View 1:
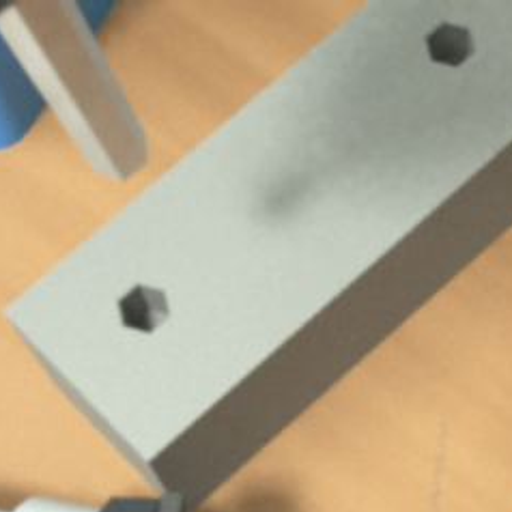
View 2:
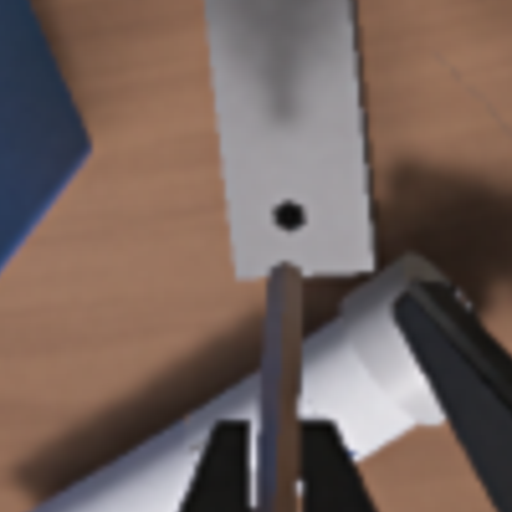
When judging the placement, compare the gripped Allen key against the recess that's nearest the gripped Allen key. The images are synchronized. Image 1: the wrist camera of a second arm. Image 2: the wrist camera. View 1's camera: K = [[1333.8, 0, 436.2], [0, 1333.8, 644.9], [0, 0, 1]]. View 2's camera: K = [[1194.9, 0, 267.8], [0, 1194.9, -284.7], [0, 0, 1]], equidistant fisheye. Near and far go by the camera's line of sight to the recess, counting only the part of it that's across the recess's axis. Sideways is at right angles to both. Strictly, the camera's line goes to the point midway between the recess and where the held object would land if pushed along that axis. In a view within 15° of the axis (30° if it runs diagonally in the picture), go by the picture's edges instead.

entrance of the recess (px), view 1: (143, 307)
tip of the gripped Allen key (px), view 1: (120, 152)
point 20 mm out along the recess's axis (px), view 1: (97, 207)
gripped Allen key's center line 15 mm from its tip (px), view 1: (63, 59)
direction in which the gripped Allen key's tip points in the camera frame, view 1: [0.02, 0.06, 1.00]
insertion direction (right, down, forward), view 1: [-0.02, 0.18, 0.98]
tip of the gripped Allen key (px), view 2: (285, 275)
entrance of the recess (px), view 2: (289, 216)
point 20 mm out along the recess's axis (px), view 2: (276, 270)
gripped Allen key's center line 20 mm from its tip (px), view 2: (281, 361)
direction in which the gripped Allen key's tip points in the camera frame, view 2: [0.03, -0.08, 1.00]
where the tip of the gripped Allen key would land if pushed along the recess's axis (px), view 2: (302, 198)
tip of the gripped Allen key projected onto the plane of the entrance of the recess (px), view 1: (180, 304)
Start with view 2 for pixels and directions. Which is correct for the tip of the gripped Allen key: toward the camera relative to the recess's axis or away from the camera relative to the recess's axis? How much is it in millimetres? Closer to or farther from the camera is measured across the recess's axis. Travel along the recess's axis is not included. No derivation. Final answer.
3.4 mm toward
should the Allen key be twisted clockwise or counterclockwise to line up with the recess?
counterclockwise
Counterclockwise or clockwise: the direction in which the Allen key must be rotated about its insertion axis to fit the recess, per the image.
counterclockwise
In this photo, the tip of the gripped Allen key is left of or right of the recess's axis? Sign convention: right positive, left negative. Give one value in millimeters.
+1.4
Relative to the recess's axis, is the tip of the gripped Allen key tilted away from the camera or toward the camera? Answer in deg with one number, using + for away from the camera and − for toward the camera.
-5
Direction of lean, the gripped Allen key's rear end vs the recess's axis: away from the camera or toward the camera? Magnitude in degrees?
5° away
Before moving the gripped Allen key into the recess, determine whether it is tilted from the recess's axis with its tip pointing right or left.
left
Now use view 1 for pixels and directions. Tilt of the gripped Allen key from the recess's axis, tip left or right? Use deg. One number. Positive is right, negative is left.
+5
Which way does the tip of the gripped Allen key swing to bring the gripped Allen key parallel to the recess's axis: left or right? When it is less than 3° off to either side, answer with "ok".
left
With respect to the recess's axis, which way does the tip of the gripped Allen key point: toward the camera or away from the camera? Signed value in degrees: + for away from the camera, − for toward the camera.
+6
